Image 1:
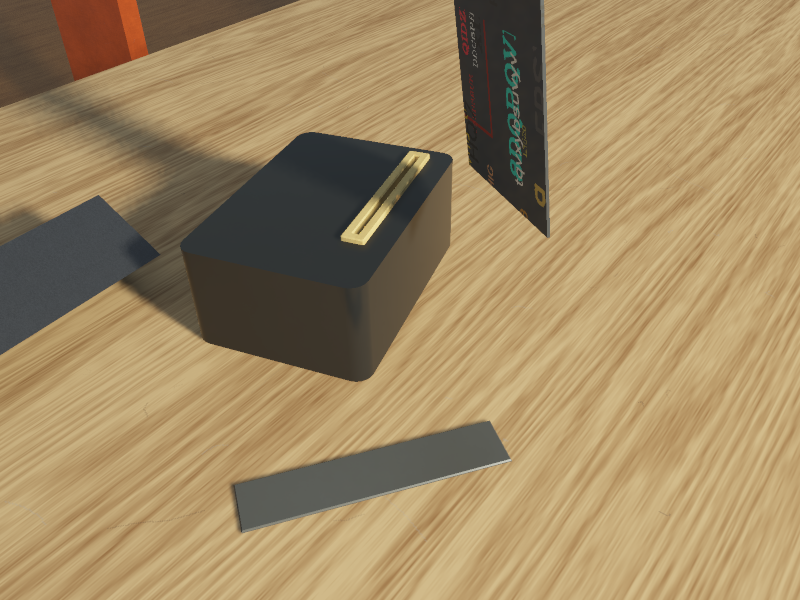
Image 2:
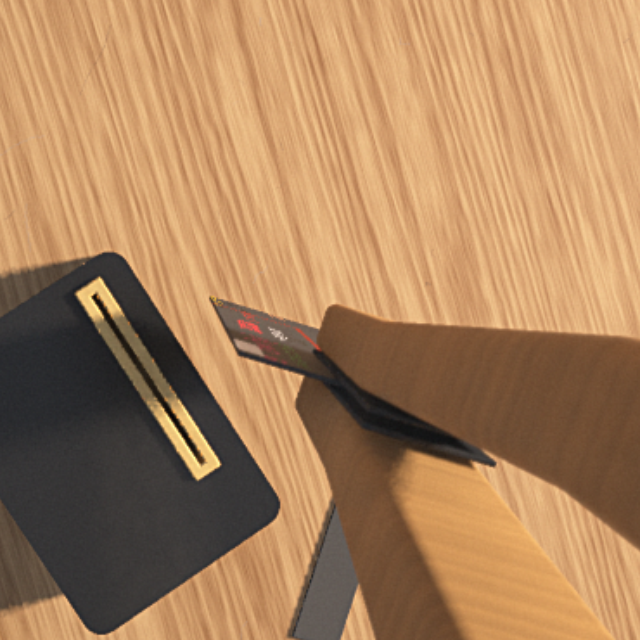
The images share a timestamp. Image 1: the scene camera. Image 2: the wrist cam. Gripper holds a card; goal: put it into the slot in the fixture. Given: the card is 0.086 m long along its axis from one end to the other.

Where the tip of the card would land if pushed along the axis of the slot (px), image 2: x=296, y=324
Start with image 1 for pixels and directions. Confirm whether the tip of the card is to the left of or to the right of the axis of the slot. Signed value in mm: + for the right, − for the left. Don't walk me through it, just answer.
37.3
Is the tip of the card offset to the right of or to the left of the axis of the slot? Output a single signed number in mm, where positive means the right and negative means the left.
37.3
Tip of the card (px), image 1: x=505, y=197
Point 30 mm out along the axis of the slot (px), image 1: x=386, y=107
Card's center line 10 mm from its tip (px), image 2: x=314, y=332
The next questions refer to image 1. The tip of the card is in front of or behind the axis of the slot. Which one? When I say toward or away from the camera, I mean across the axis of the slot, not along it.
In front
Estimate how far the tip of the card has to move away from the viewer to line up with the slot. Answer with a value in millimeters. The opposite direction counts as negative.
22.5
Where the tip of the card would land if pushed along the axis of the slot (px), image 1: x=503, y=229
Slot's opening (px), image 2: x=148, y=379
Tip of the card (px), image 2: x=307, y=327
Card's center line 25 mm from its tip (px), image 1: x=500, y=119
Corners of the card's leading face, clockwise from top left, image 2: x=215, y=297, x=401, y=353, x=399, y=357, x=214, y=300
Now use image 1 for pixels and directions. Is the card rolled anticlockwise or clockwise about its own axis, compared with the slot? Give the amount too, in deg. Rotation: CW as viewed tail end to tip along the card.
Anticlockwise, 40°
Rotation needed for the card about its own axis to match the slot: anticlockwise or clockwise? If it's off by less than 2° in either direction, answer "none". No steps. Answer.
Clockwise
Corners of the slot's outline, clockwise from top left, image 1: x=414, y=155, x=418, y=156, x=359, y=232, x=353, y=231
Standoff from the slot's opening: 11.1 mm
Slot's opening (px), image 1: x=388, y=191
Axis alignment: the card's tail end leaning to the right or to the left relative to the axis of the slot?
Left
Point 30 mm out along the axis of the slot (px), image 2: x=159, y=396
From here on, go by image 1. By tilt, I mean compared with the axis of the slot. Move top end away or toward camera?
toward
